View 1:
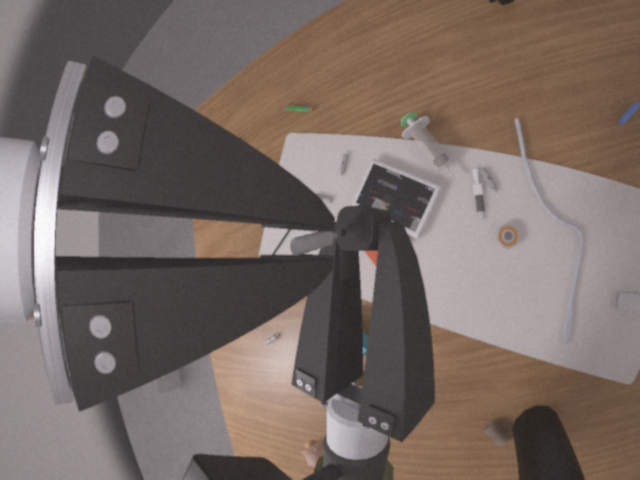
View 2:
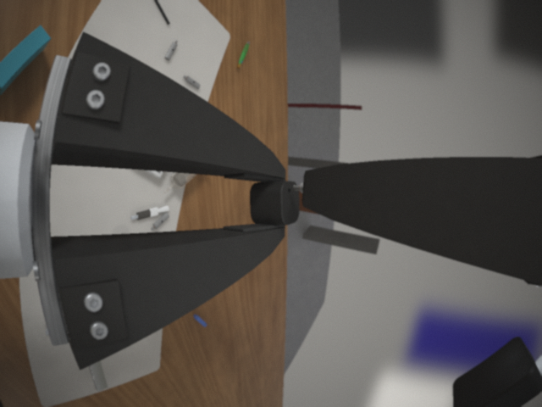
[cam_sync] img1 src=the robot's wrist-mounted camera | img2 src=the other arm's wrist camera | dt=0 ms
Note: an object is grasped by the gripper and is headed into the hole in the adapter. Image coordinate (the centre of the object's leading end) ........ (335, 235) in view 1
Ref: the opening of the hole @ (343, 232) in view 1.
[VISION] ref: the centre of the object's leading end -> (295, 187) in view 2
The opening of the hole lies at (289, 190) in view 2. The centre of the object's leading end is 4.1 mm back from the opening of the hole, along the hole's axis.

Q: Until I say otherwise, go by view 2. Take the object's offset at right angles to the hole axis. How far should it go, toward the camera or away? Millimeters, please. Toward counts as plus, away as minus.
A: -2 mm
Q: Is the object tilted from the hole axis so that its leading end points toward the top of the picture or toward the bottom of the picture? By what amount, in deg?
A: Unclear from this view: somewhere between 23 deg up and 10 deg down. A closer look or another angle would help.
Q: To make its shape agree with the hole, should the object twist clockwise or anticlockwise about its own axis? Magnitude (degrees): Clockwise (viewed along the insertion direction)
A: Can't tell exactly from this view: probably between 8 deg clockwise and 27 deg anticlockwise. A closer look or another angle would help.
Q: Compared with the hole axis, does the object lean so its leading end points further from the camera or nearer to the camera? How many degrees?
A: Can't tell exactly from this view: probably between 3 deg further and 34 deg further. I'd look again from closer, or from another side.
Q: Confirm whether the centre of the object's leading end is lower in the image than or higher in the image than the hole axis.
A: higher
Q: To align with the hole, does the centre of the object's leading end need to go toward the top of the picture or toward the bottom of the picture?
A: down
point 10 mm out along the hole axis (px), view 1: (330, 231)
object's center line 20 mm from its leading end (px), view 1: (310, 242)
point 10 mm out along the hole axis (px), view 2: (306, 190)
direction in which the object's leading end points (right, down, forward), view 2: [-0.75, -0.11, 0.65]
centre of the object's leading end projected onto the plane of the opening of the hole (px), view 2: (287, 187)
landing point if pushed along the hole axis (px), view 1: (340, 235)
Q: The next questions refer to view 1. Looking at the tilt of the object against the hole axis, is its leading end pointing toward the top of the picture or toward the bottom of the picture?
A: up
